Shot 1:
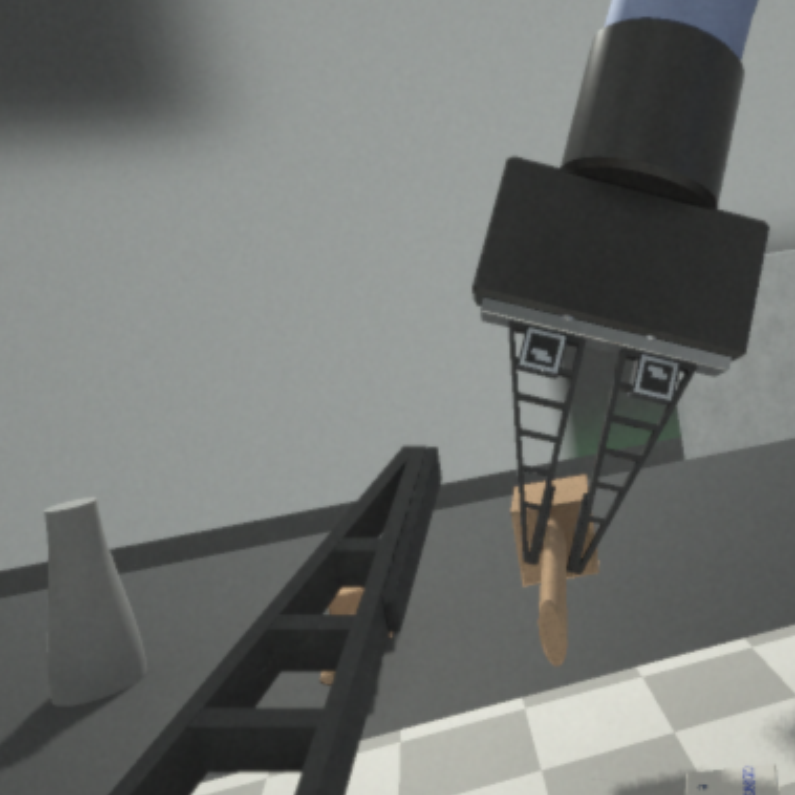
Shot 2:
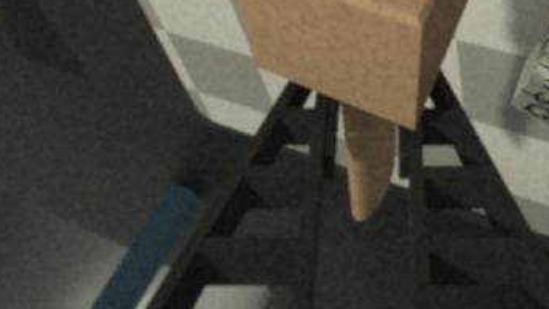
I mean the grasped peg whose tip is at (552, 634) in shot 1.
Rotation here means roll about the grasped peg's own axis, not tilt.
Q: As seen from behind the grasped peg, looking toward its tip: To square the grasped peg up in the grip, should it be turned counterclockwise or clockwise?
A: counterclockwise

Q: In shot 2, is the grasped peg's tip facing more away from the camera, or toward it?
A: away

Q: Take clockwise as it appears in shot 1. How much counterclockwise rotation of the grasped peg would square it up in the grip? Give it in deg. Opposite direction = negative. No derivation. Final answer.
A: -23

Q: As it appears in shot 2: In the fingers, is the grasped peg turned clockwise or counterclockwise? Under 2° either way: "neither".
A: clockwise

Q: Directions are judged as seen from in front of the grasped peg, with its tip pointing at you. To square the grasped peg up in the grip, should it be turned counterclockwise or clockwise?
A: clockwise

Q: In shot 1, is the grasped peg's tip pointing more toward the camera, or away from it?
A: toward
